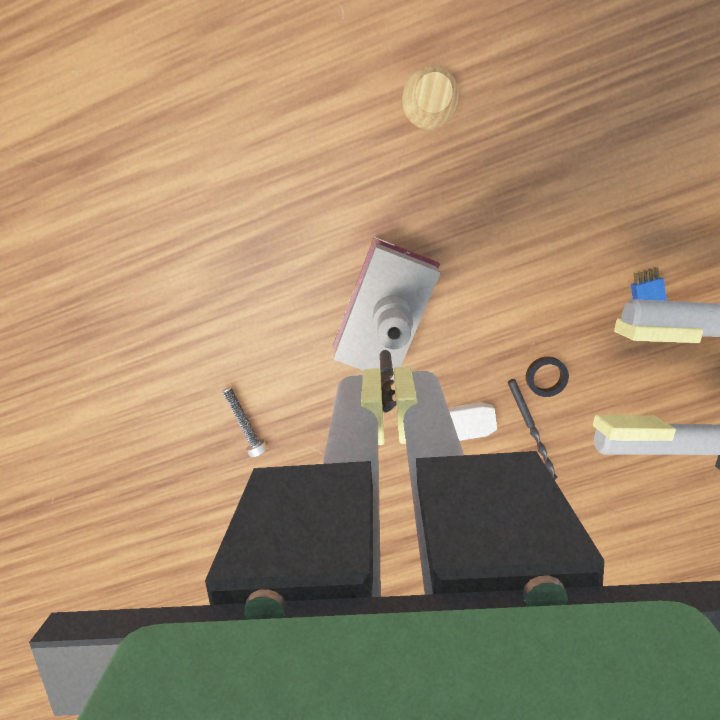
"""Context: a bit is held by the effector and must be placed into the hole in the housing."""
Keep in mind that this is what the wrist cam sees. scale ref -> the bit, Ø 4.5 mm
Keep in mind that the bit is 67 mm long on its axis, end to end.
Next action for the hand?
Swing the bit's back end 5° away from the camera, pivoting on its leading end. Move the bit 4.4 mm right and 7.1 mm towards the camera. Then slide it straight in.
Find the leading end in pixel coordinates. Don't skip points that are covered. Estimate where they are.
[385, 355]
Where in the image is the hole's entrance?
[394, 333]
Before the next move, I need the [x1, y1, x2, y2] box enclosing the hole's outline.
[387, 327, 400, 339]
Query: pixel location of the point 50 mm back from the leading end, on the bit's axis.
[388, 389]
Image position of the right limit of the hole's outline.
[400, 332]
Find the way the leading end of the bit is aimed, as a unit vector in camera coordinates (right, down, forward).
[0.03, -0.22, 0.97]
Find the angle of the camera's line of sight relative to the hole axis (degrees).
15°
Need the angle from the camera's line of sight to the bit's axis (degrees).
12°
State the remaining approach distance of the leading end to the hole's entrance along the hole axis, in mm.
Unclear from nearly end-on: about 0 to 10 mm. A side view would settle it.
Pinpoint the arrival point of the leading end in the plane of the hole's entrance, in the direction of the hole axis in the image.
[385, 351]
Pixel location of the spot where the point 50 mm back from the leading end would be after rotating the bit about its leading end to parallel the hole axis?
[388, 402]
